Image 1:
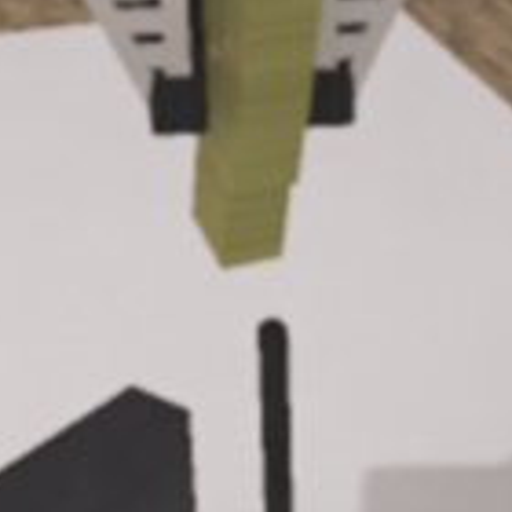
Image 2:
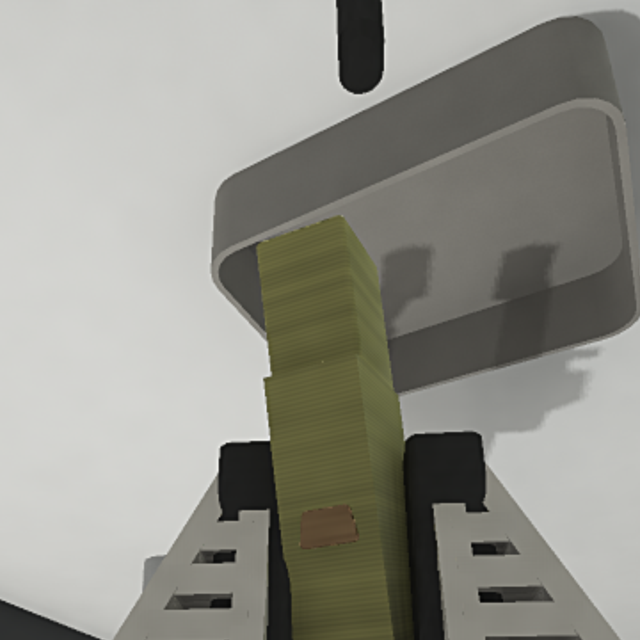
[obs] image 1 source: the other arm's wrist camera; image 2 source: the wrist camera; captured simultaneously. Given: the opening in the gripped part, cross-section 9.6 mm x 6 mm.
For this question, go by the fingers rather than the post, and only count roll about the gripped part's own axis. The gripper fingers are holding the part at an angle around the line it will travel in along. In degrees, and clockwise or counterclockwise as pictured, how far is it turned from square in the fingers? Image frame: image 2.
18 degrees, counterclockwise
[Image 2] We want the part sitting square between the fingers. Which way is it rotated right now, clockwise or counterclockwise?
Right now it's rotated counterclockwise, by 18°.
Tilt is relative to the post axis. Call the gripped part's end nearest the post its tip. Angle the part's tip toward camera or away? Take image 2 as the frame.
away
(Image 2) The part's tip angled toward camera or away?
toward
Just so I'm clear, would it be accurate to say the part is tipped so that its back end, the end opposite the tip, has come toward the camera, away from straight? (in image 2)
No
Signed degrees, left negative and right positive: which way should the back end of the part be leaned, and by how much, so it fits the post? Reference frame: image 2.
-5°
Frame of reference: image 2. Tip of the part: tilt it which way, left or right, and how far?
5° to the right
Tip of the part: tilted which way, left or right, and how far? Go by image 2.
5° to the left
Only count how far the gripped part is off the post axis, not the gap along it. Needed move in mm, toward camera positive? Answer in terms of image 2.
7.5 mm
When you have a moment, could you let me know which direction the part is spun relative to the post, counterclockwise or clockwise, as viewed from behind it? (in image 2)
Counterclockwise
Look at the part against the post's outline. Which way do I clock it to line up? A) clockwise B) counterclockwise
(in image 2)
A
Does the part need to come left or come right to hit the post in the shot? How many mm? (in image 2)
Right, 5.6 mm
